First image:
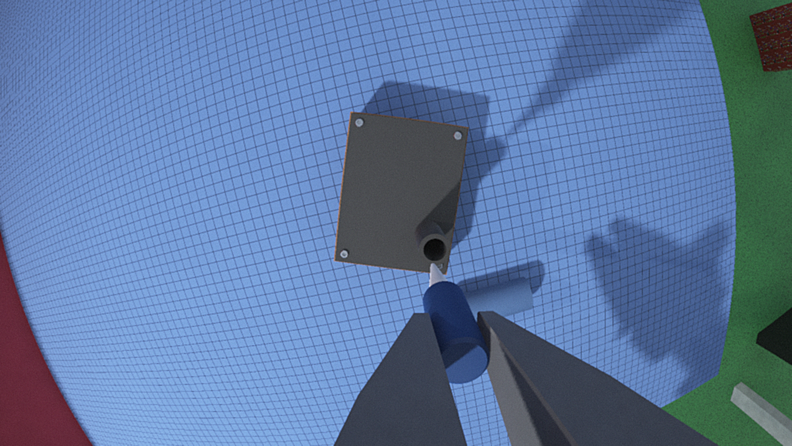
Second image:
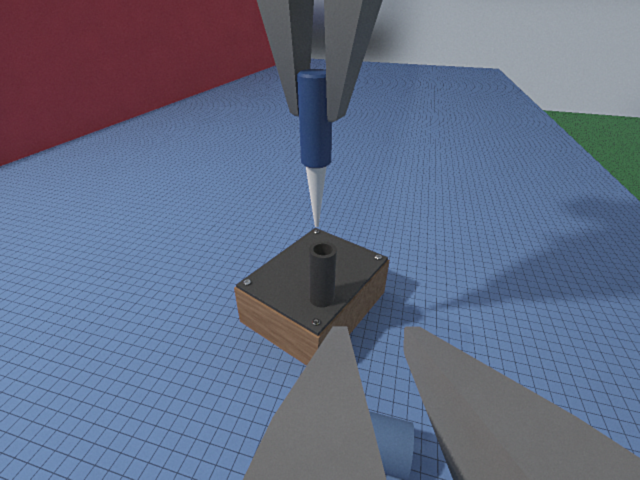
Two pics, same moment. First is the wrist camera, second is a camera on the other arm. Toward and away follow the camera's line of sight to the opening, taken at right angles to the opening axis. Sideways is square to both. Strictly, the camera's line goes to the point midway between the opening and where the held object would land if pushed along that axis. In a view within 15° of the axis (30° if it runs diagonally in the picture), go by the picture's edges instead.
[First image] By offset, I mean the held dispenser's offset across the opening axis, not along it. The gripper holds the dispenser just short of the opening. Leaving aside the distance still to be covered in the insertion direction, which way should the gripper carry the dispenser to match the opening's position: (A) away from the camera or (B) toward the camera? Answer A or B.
B
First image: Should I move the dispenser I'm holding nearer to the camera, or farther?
I should move it nearer.
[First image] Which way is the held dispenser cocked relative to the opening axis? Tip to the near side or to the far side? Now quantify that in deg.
Near side, 2.1 degrees
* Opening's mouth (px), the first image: [434, 249]
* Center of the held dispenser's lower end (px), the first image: [433, 265]
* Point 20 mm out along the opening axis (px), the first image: [439, 261]
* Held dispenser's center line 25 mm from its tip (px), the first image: [439, 286]
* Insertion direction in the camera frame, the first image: [0.00, -0.17, 0.99]
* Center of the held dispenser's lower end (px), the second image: [316, 226]
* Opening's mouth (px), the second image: [322, 249]
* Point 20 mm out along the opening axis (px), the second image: [323, 219]
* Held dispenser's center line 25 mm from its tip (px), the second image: [316, 185]
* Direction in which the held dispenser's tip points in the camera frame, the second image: [0.00, 0.80, 0.60]
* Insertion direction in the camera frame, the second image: [-0.02, 0.82, 0.57]
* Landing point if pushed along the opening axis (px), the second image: [316, 250]
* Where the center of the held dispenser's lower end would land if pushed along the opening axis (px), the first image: [429, 255]
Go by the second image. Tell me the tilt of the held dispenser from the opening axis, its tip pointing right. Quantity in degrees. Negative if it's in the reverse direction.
1.0
